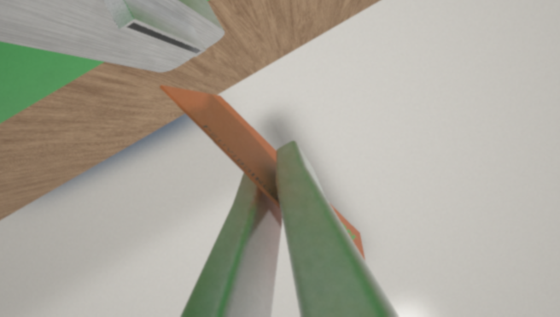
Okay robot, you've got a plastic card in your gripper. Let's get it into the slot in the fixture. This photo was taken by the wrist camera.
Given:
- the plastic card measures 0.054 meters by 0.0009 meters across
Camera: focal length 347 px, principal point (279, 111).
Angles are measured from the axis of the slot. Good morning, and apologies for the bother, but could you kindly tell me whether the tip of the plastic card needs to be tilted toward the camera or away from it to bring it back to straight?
Toward

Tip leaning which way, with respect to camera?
Away from the camera.

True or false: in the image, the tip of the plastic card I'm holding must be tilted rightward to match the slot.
True

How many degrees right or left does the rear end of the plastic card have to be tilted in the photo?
15° left.

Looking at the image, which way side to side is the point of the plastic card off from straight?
Left

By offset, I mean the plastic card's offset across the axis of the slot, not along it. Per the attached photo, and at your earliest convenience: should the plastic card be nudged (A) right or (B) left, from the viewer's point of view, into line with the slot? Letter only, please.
A

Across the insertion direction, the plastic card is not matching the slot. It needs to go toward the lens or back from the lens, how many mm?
Back from the lens, 3.9 mm.

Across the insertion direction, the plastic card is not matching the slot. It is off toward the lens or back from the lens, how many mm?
Toward the lens, 3.9 mm.

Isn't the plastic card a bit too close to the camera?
Yes
